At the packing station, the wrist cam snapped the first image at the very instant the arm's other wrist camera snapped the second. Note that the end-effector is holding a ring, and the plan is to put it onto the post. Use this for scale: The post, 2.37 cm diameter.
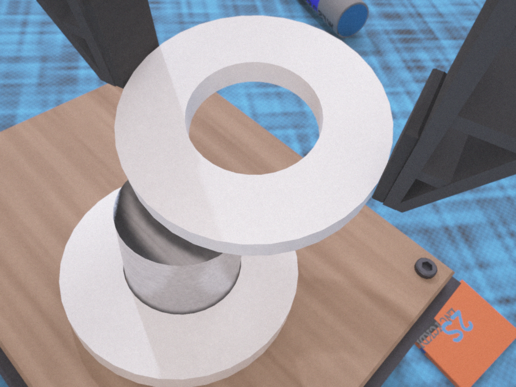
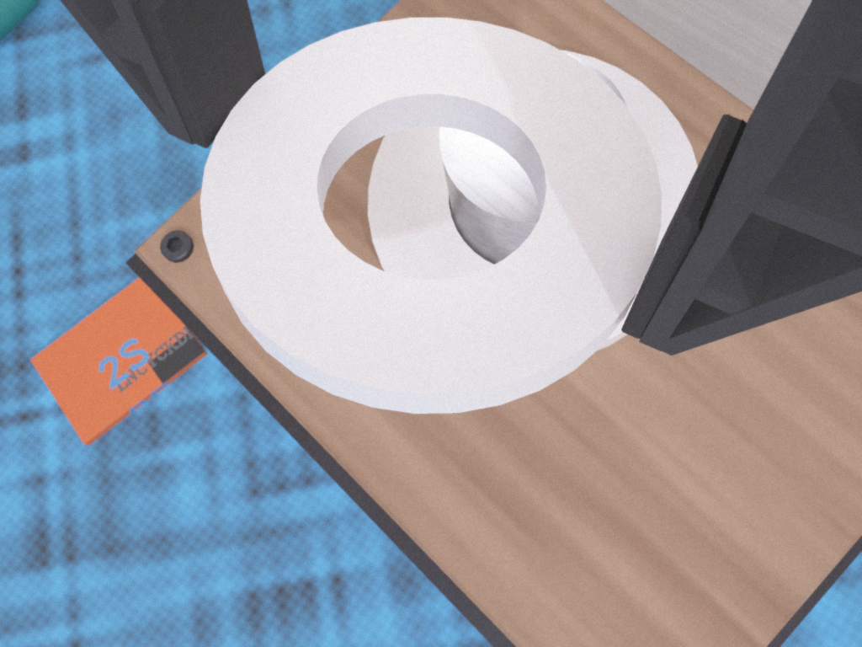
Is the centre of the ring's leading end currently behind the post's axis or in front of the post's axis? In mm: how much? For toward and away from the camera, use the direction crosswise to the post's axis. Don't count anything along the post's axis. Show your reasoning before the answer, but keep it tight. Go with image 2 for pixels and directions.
Image 2: lower end at (431, 210), post at (534, 133)
Image 1: lower end at (254, 132), post at (181, 207)
Let g be the gap along the axis, d the offset away from image 2's camera, and s the offset to the right in image 2
s ≈ -12.8 mm
In image 2 it looks -8.7 mm out along the axis: 0.48 g + 0.87 d + 0.12 s = -8.7
In image 1 it looks 13.6 mm out along the axis: 0.6 g - 0.8 d + 0.05 s = 13.6
Solving: g = 7.3 mm, d = -12.3 mm
Answer: In front, 12.3 mm
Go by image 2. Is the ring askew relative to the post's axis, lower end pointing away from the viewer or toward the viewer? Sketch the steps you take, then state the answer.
If it were straight, the ring would be seen about 24° from end-on
It's seen about 35° from end-on
Its top leans 35 - 24 = 11° away from the viewer, so its lower end points toward the viewer
Answer: Toward
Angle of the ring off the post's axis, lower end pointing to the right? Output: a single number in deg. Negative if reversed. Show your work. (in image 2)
Lower end at (431, 210)
10 mm back along its center line: (431, 152)
If it were straight, that would be at (421, 171)
The difference has a component of 11.4 px to the right
At about 9.95 px/mm, that's 11.4 / 9.95 = 1.1 mm
Its top leans asin(1.1 / 10) = 6° that way, so its lower end points to the left
Answer: -6
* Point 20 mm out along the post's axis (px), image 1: (180, 124)
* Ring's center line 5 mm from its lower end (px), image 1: (254, 116)
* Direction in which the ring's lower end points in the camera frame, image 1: [-0.01, 0.45, 0.89]
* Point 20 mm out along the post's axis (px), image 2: (540, 34)
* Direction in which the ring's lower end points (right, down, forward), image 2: [-0.01, 0.45, 0.89]
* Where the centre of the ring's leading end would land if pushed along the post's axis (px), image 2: (437, 234)
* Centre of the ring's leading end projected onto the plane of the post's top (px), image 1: (250, 159)
